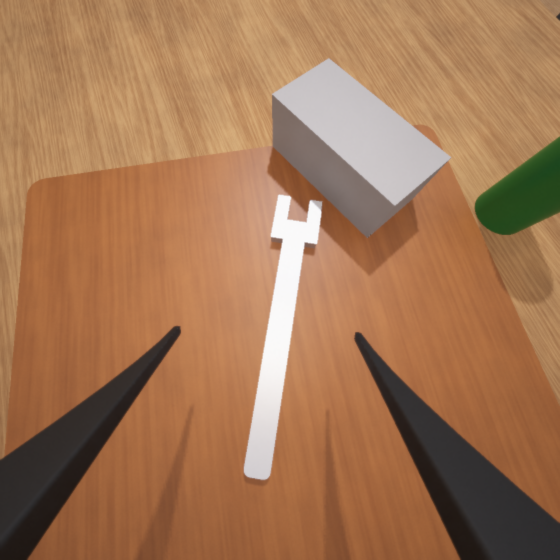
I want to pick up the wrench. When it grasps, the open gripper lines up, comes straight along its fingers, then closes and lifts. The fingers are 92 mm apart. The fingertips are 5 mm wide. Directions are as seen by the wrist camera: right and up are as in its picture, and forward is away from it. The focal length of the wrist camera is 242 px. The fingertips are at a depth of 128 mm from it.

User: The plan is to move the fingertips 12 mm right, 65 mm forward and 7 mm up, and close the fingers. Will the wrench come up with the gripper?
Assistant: Yes

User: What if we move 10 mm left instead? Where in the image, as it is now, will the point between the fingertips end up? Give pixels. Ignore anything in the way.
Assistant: (248, 332)

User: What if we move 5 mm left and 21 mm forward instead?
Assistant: (261, 325)

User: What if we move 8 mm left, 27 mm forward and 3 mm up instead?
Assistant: (258, 318)

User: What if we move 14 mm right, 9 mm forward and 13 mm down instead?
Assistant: (292, 351)

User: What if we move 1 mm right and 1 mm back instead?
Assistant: (269, 332)

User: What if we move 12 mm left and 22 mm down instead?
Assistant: (245, 373)

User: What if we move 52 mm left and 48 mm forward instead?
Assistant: (199, 318)

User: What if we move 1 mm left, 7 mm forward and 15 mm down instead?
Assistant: (266, 356)
